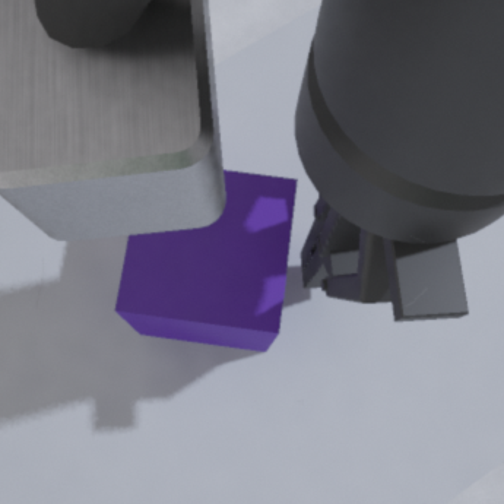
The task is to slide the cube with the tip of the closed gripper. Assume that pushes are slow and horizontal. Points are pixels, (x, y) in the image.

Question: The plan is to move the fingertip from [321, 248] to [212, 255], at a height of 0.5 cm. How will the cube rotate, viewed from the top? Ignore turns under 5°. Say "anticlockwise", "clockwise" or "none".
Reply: anticlockwise

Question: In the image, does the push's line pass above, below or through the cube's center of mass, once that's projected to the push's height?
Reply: Above it

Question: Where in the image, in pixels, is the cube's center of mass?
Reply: [210, 265]

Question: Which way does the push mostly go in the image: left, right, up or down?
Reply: left
